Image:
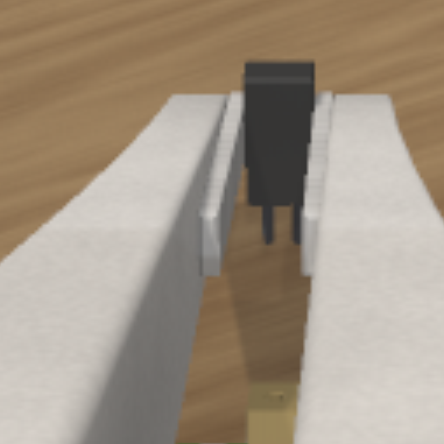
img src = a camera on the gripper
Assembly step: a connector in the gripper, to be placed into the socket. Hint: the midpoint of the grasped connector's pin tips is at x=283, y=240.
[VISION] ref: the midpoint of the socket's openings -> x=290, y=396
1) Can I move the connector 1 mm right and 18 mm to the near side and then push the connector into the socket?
No. Tilt the connector's rear end 11° to the far side, pivoting on its tip. Then make that move, and push it straight in.

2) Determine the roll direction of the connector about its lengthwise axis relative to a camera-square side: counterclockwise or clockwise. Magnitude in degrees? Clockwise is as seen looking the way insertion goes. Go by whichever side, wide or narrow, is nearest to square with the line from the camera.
Can't tell exactly from this view: probably between 34° clockwise and 0°. A closer look or another angle would help.
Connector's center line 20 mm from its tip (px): x=279, y=95
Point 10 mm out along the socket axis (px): x=289, y=311
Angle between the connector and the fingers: 79°
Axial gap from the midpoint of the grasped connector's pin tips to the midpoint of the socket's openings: 10 mm
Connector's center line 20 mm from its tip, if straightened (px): x=281, y=81
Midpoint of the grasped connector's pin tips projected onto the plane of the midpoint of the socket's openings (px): x=284, y=317
